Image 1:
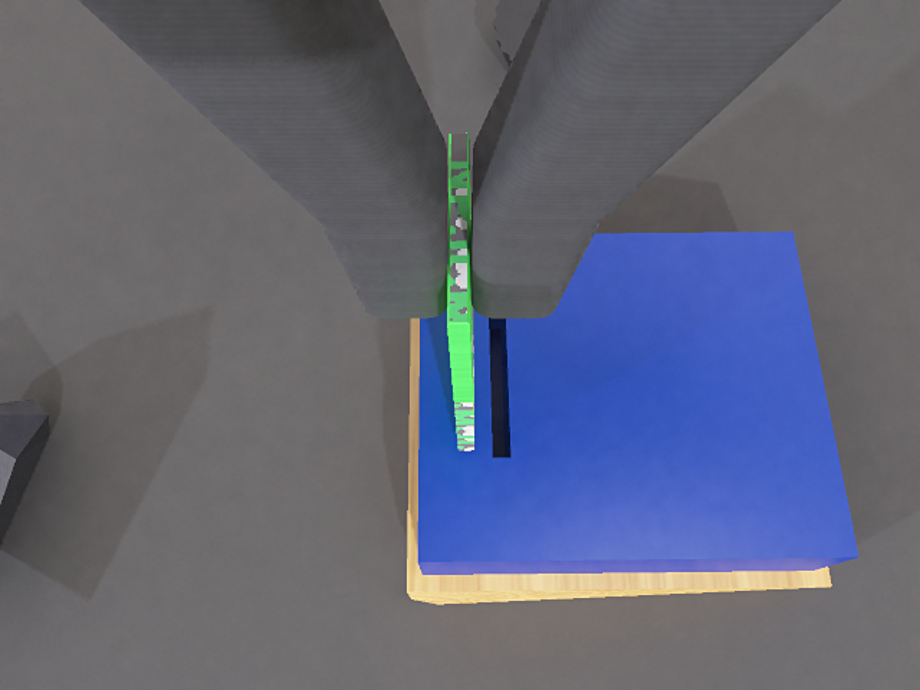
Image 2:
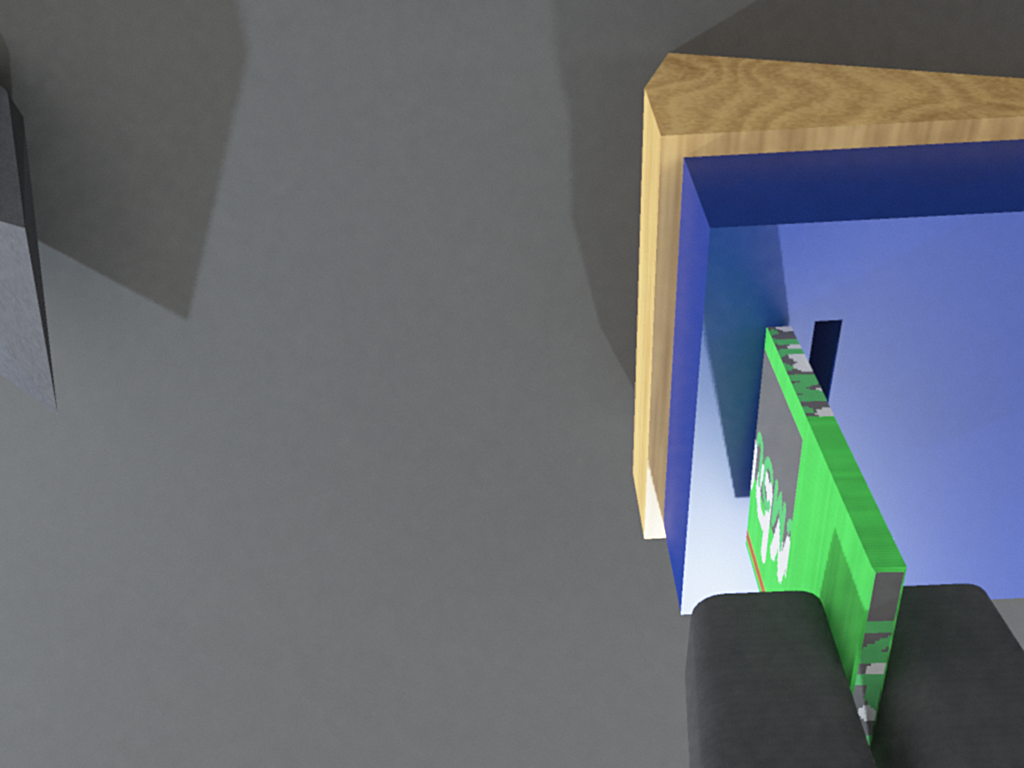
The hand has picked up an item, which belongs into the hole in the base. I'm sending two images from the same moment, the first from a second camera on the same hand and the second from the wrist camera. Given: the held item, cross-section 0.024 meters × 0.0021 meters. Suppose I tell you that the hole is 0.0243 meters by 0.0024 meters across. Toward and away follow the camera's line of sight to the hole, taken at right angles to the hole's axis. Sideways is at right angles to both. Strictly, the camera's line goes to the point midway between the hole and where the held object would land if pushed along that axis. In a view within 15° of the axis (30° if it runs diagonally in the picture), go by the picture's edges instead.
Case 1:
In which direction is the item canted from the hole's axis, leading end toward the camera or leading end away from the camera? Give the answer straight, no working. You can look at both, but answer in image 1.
Toward
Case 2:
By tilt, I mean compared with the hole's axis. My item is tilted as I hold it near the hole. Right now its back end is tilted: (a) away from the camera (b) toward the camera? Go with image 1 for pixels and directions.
a
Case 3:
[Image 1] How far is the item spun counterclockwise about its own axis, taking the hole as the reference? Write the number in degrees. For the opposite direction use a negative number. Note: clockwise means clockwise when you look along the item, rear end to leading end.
-1
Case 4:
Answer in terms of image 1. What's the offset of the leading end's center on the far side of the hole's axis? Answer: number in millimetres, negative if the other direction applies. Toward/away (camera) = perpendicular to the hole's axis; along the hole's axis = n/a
-0.4
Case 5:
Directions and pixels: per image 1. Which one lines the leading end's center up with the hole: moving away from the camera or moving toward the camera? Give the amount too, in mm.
0.4 mm away
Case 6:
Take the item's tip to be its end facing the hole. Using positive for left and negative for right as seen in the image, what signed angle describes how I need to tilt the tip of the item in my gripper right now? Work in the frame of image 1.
2°
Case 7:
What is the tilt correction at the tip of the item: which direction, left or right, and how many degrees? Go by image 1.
Left, 2°
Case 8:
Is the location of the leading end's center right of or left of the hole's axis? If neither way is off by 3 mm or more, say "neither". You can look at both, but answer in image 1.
Left
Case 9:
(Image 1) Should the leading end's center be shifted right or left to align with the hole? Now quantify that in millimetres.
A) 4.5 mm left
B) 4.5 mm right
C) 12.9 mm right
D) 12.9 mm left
B
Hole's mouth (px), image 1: (499, 371)
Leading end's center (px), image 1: (466, 367)
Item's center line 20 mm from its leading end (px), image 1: (462, 286)
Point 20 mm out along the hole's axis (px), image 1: (507, 309)
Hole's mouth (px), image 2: (811, 428)
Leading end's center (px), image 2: (766, 440)
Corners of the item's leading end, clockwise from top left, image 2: (766, 326), (790, 325), (766, 541), (745, 542)
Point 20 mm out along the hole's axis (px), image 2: (876, 589)
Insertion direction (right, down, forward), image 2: [-0.02, -0.60, 0.80]
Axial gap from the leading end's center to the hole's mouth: 1.5 mm
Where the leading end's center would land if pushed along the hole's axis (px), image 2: (763, 430)
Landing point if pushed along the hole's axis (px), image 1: (466, 371)
